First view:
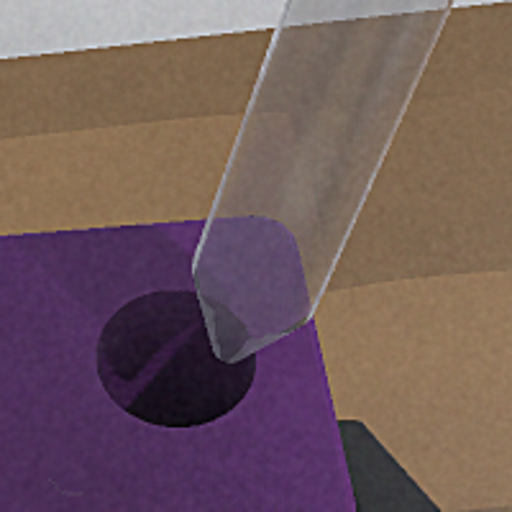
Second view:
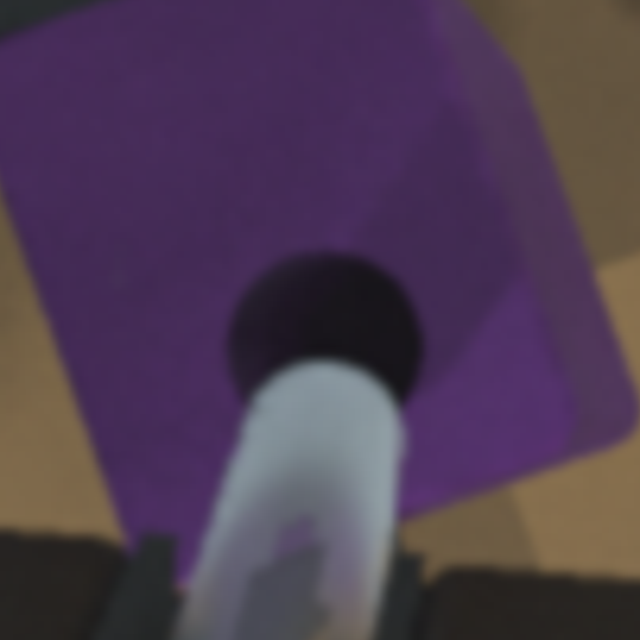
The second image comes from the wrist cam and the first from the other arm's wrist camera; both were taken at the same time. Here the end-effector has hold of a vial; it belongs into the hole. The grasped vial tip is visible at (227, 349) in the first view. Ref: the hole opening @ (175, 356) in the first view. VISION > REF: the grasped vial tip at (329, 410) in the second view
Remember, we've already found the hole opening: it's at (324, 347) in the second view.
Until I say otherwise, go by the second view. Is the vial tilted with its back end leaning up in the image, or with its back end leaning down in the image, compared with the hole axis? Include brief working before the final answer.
Leading end at (329, 410)
30 mm back along its center line: (296, 553)
If it were straight, that would be at (240, 410)
The difference has a component of 142.9 px down in the image
At about 22.11 px/mm, that's 142.9 / 22.11 = 6.5 mm
Its back end leans asin(6.5 / 30) = 13° that way, so its leading end points up in the image
So: down

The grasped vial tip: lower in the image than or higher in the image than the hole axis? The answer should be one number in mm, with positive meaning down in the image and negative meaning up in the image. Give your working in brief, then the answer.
Leading end at (329, 410), hole at (324, 347)
Gap along the axis ≈ 1.3 mm
Pushed straight in, it lands at (333, 410)
Its miss has a component of 62.9 px down in the image
Scale that way ≈ 18.52 px/mm
Offset = 62.9 / 18.52 = 3.4 mm
So: 3.4

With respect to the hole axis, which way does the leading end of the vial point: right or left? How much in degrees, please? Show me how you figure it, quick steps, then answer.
Leading end at (329, 410)
30 mm back along its center line: (296, 553)
If it were straight, that would be at (240, 410)
The difference has a component of 53.8 px right
At about 22.17 px/mm, that's 53.8 / 22.17 = 2.4 mm
Its back end leans asin(2.4 / 30) = 5° that way, so its leading end points left
So: 5 degrees left
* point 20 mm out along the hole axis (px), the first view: (172, 153)
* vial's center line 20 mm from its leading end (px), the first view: (310, 142)
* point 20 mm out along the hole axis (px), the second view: (268, 340)
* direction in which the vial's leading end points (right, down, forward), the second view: [-0.03, -0.19, 0.98]
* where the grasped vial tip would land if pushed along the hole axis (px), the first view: (227, 361)

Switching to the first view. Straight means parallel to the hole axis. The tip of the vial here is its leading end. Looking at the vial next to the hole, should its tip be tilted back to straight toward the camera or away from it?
Its tip should be tilted back away from the camera.

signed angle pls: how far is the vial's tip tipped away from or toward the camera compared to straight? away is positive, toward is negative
-2°

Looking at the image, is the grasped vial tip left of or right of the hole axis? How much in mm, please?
3.4 mm right
